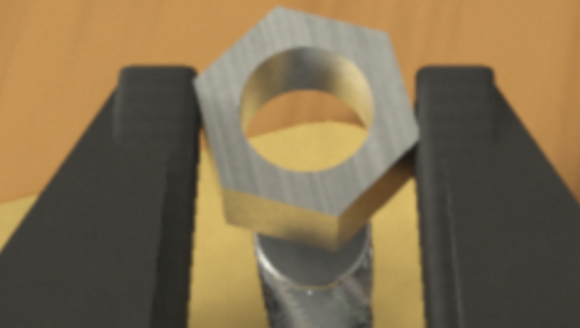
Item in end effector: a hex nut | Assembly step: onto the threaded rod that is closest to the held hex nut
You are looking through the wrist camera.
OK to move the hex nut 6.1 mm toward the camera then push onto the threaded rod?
Not yet. Swing the hex nut's top 2 deg left, pivoting on its leading end. Then make that move, and guide it straight on.
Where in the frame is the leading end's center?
(306, 149)
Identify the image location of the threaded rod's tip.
(312, 230)
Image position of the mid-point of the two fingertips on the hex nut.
(306, 108)
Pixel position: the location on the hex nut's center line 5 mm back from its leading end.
(306, 125)
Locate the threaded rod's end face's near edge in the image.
(317, 286)
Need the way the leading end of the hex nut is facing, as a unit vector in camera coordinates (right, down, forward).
[-0.01, 0.53, 0.85]
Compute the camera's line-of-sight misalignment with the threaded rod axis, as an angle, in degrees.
20 deg
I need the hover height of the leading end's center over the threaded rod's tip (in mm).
2.4 mm
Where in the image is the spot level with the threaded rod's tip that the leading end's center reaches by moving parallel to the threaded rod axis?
(307, 160)
